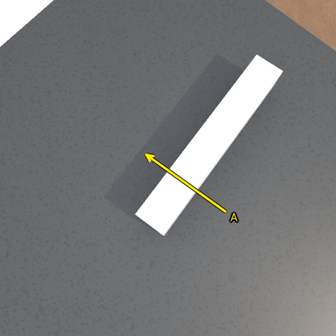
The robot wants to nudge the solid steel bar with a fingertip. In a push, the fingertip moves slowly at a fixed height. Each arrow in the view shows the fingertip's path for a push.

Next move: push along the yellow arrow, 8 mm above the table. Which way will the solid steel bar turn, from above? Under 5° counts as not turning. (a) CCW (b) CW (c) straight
b
